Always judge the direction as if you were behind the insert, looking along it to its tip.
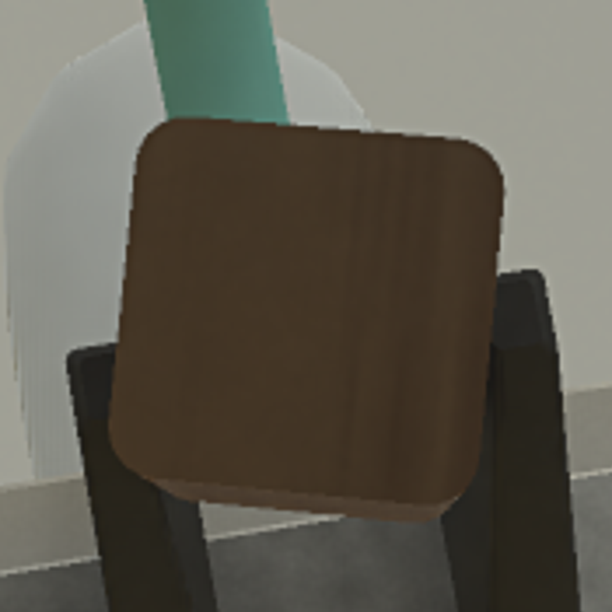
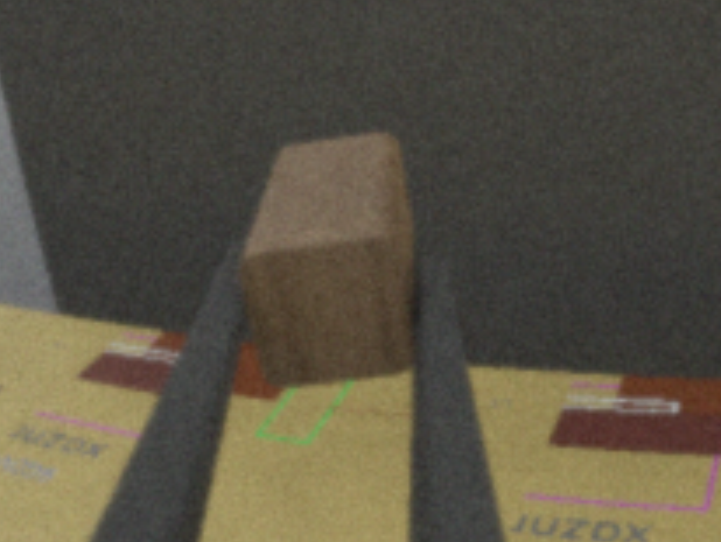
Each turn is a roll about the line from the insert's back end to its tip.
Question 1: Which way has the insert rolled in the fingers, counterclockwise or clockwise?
counterclockwise
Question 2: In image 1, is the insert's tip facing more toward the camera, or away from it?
toward
